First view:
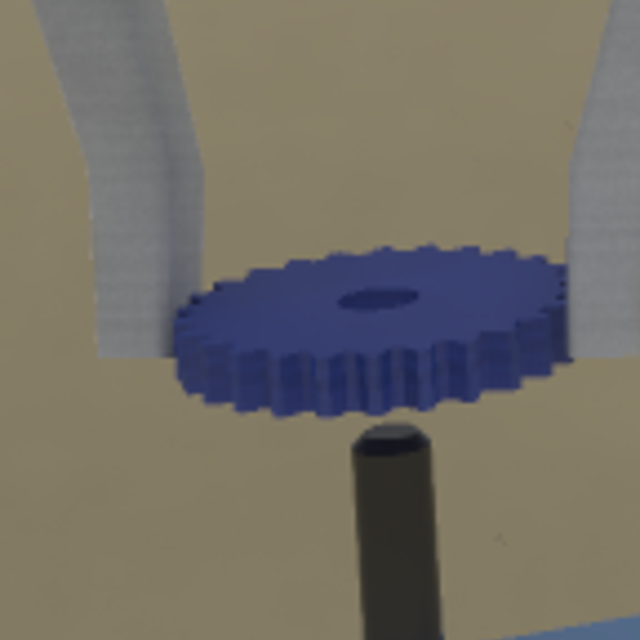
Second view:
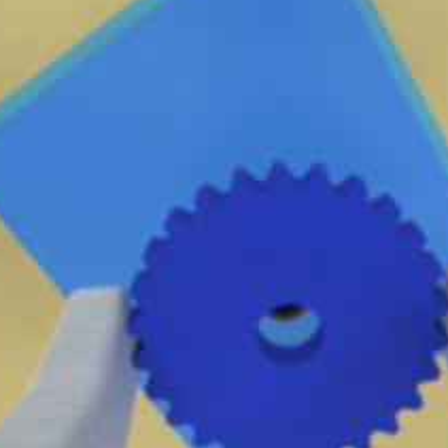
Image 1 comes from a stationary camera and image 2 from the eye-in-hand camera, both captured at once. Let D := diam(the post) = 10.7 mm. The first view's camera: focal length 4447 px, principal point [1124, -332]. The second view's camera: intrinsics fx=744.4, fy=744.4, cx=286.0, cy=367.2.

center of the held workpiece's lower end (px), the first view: [382, 357]
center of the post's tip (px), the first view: [390, 431]
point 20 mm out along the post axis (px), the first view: [381, 284]
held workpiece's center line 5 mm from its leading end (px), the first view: [379, 320]
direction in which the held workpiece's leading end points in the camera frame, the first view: [0.04, 0.99, 0.13]
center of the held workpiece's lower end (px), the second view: [288, 317]
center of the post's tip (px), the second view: [284, 298]
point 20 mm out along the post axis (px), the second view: [286, 340]
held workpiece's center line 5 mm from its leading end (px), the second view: [289, 328]
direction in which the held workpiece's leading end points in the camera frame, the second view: [-0.03, -0.43, 0.90]
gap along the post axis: 10.1 mm
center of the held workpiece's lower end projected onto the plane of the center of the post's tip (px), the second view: [286, 297]
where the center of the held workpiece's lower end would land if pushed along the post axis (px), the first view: [386, 431]
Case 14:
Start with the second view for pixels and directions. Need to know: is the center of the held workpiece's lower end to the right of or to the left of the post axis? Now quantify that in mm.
0.5 mm right
